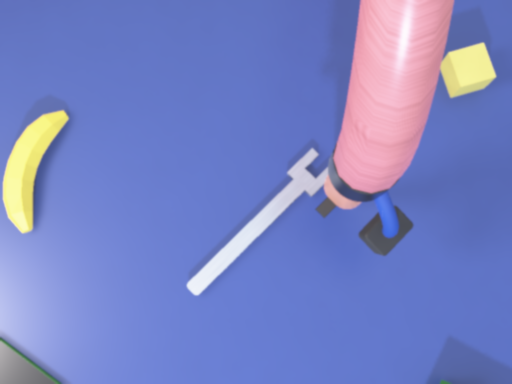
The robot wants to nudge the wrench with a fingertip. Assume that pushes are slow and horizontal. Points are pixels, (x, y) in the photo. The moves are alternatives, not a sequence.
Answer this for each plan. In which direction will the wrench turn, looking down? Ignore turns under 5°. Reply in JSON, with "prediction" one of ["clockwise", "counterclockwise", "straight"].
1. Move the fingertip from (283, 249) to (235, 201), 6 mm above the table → {"prediction": "clockwise"}
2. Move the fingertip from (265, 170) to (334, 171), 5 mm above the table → {"prediction": "clockwise"}
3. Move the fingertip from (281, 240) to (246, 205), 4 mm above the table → {"prediction": "clockwise"}
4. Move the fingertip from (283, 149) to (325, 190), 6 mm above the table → {"prediction": "clockwise"}
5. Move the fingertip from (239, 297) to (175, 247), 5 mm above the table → {"prediction": "clockwise"}
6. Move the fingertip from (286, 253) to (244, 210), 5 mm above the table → {"prediction": "clockwise"}
